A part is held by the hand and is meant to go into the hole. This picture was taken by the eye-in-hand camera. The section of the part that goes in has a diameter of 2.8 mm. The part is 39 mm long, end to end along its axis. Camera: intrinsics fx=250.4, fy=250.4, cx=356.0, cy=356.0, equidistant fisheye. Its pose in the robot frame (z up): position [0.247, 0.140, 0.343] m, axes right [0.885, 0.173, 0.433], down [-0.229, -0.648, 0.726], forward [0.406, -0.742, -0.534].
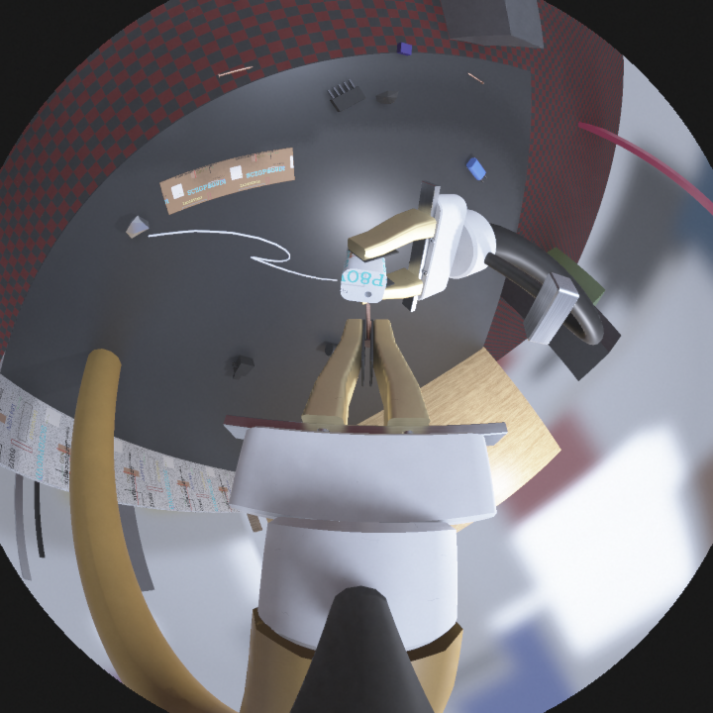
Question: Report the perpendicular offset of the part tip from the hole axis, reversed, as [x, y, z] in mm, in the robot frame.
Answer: [-0.1, 0.5, -0.1]
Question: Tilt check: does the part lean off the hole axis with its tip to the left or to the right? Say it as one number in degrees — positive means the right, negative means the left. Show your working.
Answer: Tip at (368, 302)
30 mm back along its center line: (368, 333)
If it were straight, that would be at (367, 332)
The difference has a component of 0.8 px to the right
At about 1.71 px/mm, that's 0.8 / 1.71 = 0.5 mm
Its rear end leans asin(0.5 / 30) = 1° that way, so its tip points to the left
Answer: -1
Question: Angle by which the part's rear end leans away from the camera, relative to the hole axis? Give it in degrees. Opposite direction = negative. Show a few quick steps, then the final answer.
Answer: Tip at (368, 302)
30 mm back along its center line: (368, 333)
If it were straight, that would be at (367, 332)
The difference has a component of 0.6 px further from the camera
At about 1.25 px/mm, that's 0.6 / 1.25 = 0.5 mm
Its rear end leans asin(0.5 / 30) = 1° that way, so its tip points nearer to the camera
Answer: 1
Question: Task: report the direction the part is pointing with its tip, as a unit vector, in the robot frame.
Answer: [0.46, 0.01, -0.89]
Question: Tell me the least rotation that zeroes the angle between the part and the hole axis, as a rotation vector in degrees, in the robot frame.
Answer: [-1, -1, 0]
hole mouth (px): (368, 294)
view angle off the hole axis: 34 degrees
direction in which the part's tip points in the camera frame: [0.03, -0.76, 0.65]
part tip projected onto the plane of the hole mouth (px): (368, 295)
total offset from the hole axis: 0.6 mm
